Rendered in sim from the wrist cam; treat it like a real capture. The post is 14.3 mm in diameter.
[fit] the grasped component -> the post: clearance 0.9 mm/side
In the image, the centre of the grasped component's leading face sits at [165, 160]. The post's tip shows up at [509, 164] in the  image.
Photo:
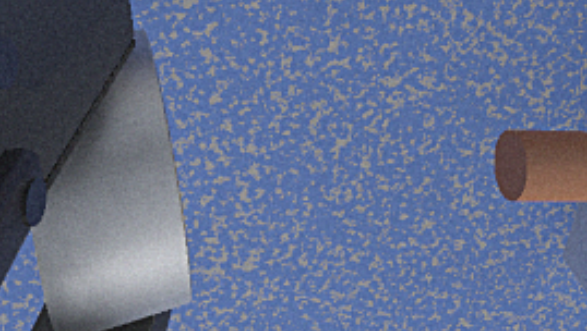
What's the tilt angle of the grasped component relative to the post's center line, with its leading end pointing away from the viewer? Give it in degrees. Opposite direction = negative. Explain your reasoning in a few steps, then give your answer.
If it were straight, the grasped component would be seen about 90° from end-on
It's seen about 87° from end-on
Its back end leans 90 - 87 = 3° toward the viewer, so its leading end points away from the viewer
Answer: +3

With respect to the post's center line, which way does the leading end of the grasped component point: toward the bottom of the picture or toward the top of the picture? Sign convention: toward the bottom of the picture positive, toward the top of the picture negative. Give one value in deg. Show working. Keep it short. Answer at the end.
Leading end at [165, 160]
10 mm back along its center line: [104, 174]
If it were straight, that would be at [104, 159]
The difference has a component of 15.2 px toward the bottom of the picture
At about 6.11 px/mm, that's 15.2 / 6.11 = 2.5 mm
Its back end leans asin(2.5 / 10) = 14° that way, so its leading end points toward the top of the picture
Answer: -14

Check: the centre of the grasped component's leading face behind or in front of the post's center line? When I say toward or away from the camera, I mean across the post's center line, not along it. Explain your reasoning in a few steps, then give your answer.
Leading end at [165, 160], post at [509, 164]
Gap along the axis ≈ 67.9 mm
Pushed straight on, it lands at [513, 163]
Its miss has a component of 3.6 px toward the viewer
Scale that way ≈ 2.36 px/mm
Offset = 3.6 / 2.36 = 1.5 mm
Answer: in front

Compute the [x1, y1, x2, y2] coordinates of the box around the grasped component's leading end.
[142, 28, 192, 301]

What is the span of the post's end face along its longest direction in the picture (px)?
72

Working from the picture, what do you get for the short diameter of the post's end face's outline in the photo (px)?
33

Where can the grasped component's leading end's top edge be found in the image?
[143, 30]
